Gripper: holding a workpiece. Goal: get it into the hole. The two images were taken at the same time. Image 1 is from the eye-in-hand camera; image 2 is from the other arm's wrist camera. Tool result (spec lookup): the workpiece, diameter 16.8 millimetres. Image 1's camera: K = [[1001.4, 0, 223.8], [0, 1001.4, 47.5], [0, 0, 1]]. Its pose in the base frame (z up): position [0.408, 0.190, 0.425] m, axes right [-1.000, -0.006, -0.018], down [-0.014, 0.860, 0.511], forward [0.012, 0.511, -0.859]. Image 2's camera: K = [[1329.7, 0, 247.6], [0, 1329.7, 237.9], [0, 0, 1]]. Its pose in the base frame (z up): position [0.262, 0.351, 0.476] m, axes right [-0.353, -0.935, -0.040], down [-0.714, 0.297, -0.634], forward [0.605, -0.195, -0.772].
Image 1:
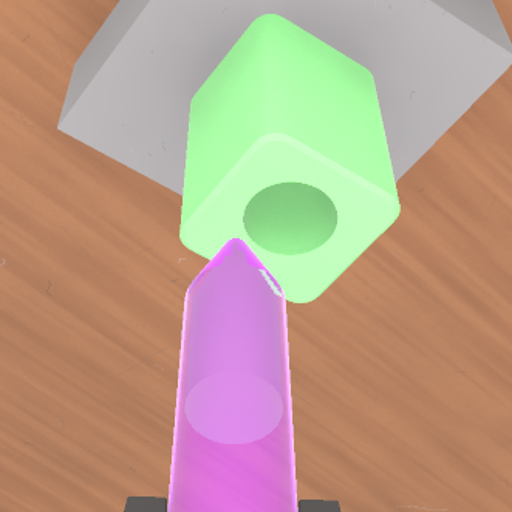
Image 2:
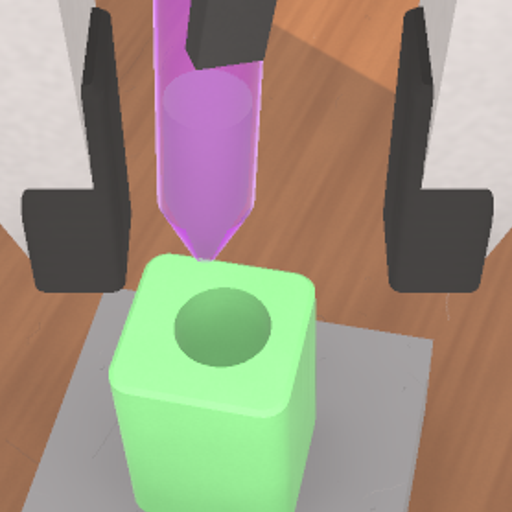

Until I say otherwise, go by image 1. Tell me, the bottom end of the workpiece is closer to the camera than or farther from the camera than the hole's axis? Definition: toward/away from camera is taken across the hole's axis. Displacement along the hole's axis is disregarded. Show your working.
Image 1: tip at (235, 247), hole at (290, 219)
Image 2: tip at (204, 253), hole at (222, 326)
Let g be the gap along the axis, d the offset away from image 1's camera, and s the offset to the right in image 1
s ≈ -10.1 mm
In image 1 it looks 4.5 mm out along the axis: 0.65 g + 0.76 d + 0.03 s = 4.5
In image 2 it looks -1.9 mm across the axis (right is positive): -0.95 d + 0.31 s = -1.9
Solving: g = 8.9 mm, d = -1.3 mm
Final answer: Closer

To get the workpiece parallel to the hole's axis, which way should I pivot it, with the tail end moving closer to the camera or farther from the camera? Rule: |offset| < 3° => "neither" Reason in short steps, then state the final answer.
If it were straight, the workpiece would be seen about 42° from end-on
It's seen about 37° from end-on
Its tail end leans 42 - 37 = 5° closer to the camera, so its tip points farther from the camera
Final answer: Farther

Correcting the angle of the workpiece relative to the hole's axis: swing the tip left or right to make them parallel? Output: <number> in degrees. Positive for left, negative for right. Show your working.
Tip at (235, 247)
50 mm back along its center line: (233, 478)
If it were straight, that would be at (233, 498)
The difference has a component of 1.0 px right
At about 7.41 px/mm, that's 1.0 / 7.41 = 0.1 mm
Its tail end leans asin(0.1 / 50) = 0° that way
Final answer: 0
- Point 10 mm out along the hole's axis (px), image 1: (292, 256)
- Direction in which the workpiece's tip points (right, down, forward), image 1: [0.02, -0.44, 0.90]
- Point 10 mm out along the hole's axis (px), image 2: (219, 293)
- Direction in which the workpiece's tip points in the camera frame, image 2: [-0.04, 0.66, 0.75]
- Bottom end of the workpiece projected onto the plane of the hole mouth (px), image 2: (208, 283)
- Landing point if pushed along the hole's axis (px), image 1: (236, 215)

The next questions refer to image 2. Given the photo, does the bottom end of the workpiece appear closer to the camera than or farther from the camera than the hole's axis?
Farther

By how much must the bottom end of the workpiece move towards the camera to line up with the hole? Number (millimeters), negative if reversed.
10.0
